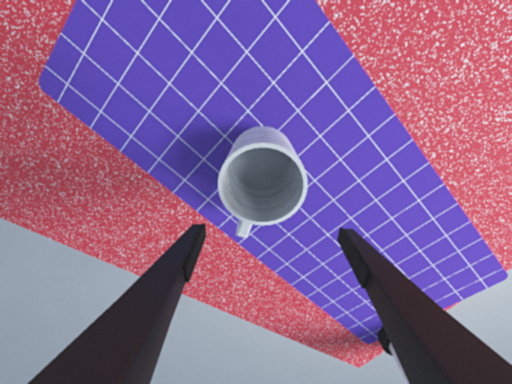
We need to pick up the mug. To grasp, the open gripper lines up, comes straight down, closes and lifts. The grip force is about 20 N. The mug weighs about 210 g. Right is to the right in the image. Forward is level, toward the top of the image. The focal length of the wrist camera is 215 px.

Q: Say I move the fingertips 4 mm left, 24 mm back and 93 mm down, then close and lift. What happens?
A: It's held firmly, and lifts cleanly.

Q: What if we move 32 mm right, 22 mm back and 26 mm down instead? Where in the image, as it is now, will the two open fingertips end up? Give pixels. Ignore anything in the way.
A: (254, 233) and (362, 236)

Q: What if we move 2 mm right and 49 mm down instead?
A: (221, 197) and (322, 199)

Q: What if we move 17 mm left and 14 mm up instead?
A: (173, 241) and (317, 246)

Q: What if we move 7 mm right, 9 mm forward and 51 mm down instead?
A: (226, 187) and (328, 190)
